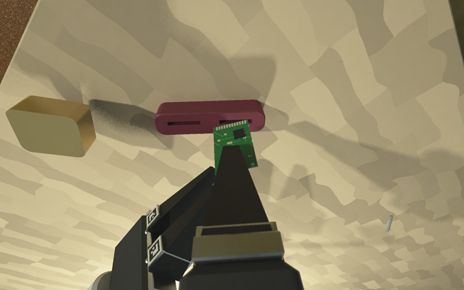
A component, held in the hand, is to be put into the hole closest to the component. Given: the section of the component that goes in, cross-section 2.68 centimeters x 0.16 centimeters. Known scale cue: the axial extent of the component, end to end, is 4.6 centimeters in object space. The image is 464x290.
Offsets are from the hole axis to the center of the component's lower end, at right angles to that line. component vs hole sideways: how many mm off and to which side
5 mm, left
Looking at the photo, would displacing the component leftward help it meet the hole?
No
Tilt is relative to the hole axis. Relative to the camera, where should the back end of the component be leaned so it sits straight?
Toward the camera
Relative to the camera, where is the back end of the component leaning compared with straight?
Away from the camera
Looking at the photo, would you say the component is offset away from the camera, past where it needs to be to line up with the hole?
No
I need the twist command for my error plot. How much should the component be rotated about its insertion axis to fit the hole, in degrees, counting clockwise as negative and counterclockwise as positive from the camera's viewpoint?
-13°
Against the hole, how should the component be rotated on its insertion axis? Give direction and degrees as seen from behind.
Clockwise 13°
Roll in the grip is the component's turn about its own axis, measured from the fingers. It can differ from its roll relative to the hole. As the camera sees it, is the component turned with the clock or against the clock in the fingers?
against
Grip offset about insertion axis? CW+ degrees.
-11°
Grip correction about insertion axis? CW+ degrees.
+11°
